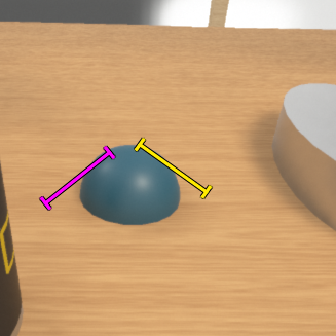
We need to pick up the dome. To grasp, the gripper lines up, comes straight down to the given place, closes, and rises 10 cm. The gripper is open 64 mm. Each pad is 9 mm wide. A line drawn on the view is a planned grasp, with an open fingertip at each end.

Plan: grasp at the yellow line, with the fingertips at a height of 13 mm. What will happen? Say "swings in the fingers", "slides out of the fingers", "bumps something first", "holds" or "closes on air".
slides out of the fingers
